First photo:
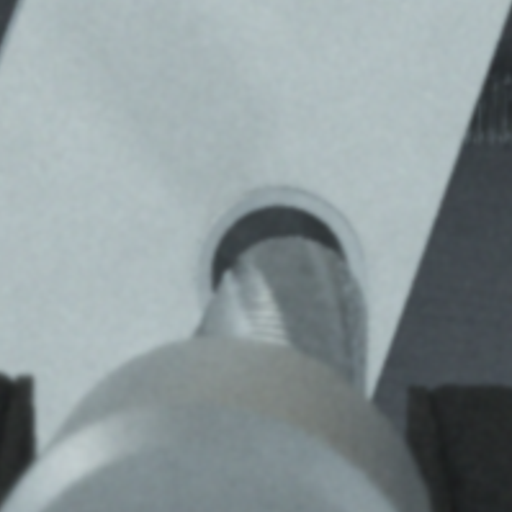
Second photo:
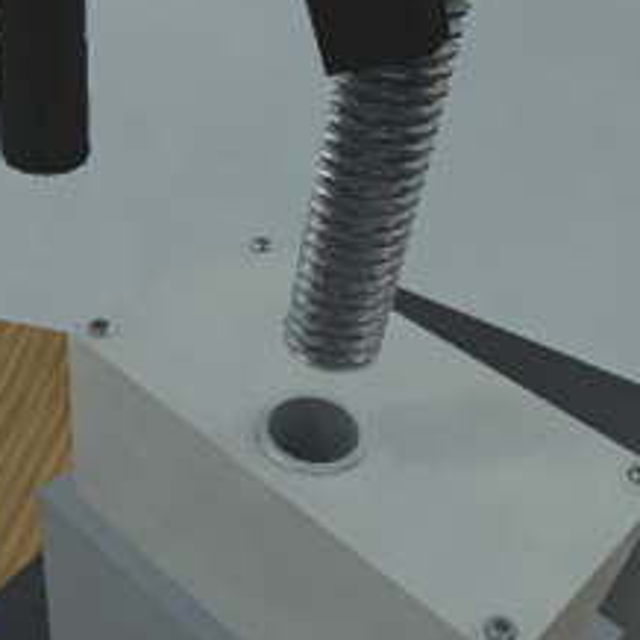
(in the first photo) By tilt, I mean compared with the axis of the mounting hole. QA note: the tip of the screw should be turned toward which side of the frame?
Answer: Left

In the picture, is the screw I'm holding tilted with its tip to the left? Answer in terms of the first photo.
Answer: No

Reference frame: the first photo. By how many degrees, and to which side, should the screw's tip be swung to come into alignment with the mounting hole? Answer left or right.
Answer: 7 degrees, left
